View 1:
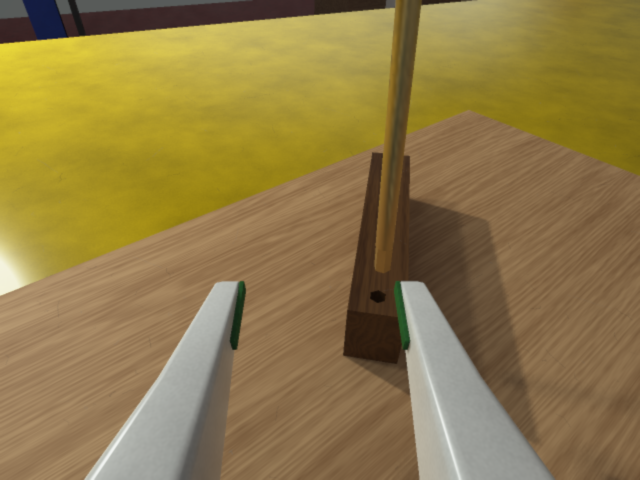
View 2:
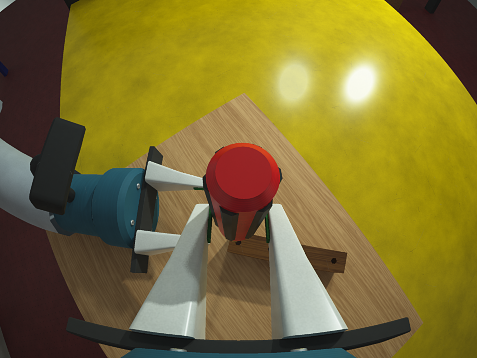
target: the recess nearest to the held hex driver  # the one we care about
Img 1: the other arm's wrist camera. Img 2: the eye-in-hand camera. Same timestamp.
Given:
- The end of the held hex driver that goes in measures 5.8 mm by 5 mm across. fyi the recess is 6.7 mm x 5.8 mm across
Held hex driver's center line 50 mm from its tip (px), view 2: (235, 231)
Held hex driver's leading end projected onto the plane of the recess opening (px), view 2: (235, 241)
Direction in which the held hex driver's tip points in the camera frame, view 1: [0.02, 0.79, 0.61]
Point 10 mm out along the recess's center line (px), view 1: (381, 277)

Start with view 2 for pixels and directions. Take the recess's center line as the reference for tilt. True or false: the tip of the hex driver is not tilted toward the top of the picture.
True

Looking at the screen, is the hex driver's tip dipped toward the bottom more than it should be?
Yes

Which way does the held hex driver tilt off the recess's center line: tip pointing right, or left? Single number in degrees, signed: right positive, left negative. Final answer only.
-3

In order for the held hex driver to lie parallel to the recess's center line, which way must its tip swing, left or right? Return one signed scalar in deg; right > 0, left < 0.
3
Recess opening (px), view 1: (378, 296)
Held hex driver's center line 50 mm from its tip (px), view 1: (395, 129)
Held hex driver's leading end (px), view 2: (234, 239)
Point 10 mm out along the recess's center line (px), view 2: (238, 241)
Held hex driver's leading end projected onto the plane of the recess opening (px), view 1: (376, 302)
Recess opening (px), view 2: (238, 242)

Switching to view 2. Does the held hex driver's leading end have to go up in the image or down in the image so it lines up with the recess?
Down
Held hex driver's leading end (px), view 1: (382, 268)

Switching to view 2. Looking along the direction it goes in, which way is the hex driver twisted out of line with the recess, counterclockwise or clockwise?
It's twisted 13° counterclockwise out of line.
